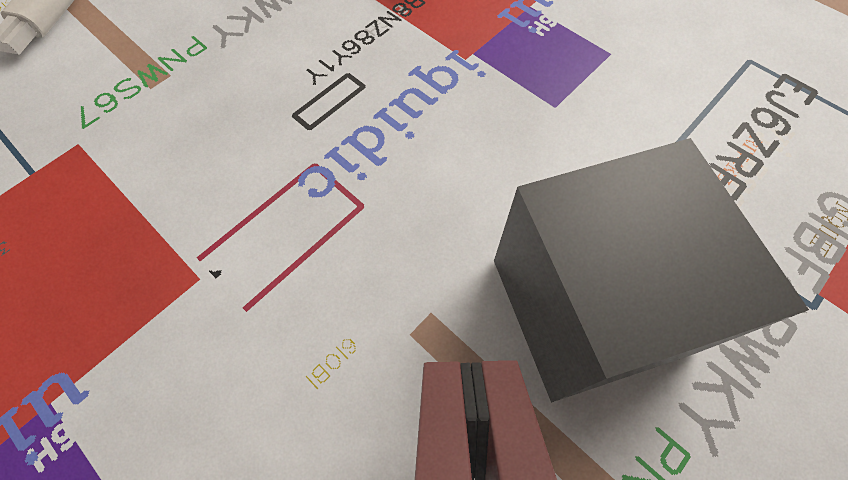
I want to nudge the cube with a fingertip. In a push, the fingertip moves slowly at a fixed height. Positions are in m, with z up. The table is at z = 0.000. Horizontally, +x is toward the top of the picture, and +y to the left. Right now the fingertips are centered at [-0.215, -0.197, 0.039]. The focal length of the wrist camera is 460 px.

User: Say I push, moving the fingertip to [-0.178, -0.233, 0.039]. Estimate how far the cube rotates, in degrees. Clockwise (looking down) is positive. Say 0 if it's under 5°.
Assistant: 10
